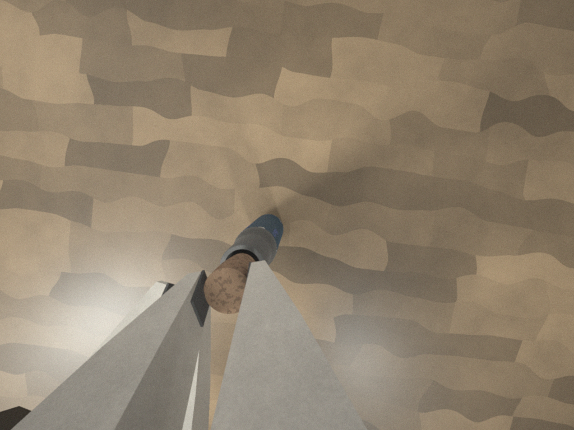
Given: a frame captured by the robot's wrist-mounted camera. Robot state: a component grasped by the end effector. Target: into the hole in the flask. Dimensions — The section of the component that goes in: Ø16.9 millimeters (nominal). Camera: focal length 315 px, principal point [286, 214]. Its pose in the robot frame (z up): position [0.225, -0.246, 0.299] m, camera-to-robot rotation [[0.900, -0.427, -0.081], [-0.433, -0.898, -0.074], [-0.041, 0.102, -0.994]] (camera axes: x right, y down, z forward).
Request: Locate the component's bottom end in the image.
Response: [242, 267]
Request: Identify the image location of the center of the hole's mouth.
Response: [242, 267]
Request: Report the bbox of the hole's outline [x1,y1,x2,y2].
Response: [224, 249, 260, 284]
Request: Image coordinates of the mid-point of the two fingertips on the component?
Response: [230, 277]
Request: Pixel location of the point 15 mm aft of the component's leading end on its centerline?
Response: [235, 278]
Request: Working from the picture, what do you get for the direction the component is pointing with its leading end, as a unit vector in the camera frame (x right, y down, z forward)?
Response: [0.05, -0.15, 0.99]
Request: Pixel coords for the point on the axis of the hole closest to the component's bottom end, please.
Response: [240, 269]
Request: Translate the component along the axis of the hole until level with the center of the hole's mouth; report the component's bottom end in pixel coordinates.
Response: [243, 265]
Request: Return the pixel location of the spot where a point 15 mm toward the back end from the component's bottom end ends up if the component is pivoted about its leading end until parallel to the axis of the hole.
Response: [235, 277]
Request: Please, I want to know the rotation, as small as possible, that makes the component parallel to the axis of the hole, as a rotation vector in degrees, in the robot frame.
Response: [-2, 2, 0]
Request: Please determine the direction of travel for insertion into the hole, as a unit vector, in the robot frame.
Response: [0.00, 0.00, -1.00]
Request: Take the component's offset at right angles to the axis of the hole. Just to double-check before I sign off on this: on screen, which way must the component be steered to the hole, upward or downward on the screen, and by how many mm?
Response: Downward, 1 mm
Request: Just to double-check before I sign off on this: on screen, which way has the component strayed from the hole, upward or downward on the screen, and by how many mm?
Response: Upward, 1 mm
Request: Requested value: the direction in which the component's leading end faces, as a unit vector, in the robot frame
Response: [0.03, 0.04, -1.00]
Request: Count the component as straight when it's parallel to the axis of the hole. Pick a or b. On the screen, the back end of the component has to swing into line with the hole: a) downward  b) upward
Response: b
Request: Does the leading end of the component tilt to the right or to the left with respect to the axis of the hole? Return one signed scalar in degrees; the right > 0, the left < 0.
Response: 1
